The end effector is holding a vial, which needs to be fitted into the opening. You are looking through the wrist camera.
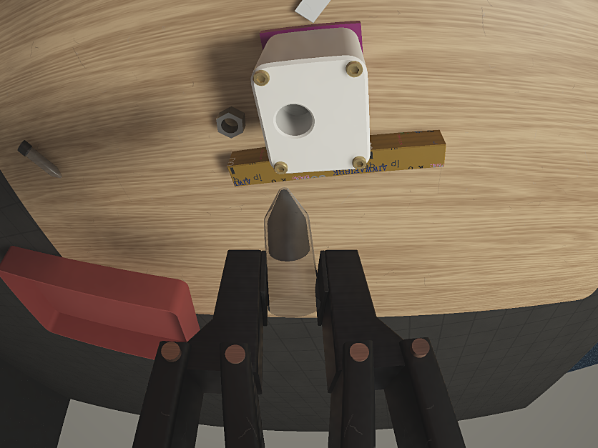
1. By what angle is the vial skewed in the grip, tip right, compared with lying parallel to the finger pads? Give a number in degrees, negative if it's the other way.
-3
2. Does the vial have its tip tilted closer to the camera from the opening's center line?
Yes
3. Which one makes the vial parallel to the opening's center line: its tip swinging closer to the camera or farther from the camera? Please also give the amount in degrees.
4 deg farther
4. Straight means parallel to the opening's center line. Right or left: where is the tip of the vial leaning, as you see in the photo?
left
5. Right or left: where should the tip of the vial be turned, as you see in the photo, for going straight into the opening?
right
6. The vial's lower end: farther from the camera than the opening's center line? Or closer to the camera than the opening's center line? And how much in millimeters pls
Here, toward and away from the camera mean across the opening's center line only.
4.0 mm farther
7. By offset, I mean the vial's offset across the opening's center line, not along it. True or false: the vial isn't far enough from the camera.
False
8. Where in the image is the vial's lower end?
(283, 191)
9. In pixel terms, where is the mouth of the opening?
(293, 121)
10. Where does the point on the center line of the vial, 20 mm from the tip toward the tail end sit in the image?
(287, 235)
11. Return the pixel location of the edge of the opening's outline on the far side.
(291, 136)
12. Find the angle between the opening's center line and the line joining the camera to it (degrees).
30
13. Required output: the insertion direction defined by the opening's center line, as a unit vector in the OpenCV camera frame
[0.06, -0.72, 0.69]
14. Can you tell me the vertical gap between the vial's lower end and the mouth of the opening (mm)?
42.7
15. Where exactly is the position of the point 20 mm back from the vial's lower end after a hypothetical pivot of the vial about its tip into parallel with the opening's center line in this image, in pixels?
(278, 232)
